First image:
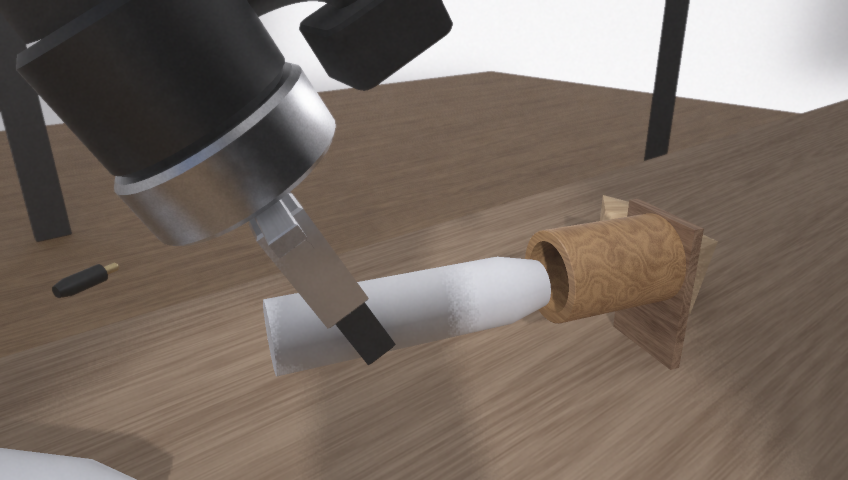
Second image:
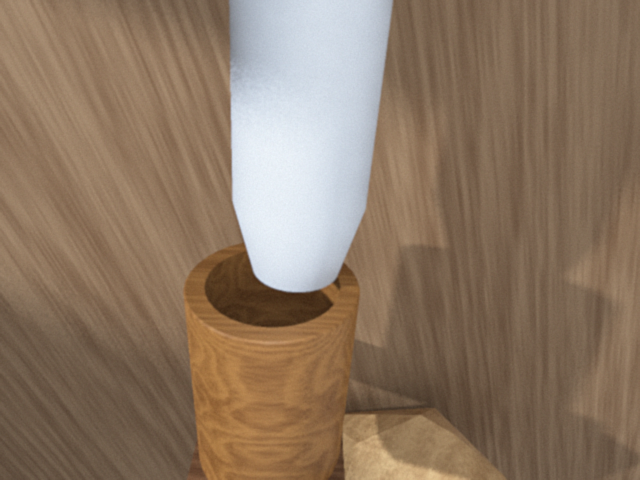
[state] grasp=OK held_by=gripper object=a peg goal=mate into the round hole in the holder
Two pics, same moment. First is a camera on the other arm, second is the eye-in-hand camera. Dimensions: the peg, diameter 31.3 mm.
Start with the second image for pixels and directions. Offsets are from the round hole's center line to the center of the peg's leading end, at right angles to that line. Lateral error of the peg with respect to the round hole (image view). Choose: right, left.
Right

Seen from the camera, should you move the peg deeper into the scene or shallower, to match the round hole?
Shallower

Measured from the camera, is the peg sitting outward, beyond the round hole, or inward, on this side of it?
Outward
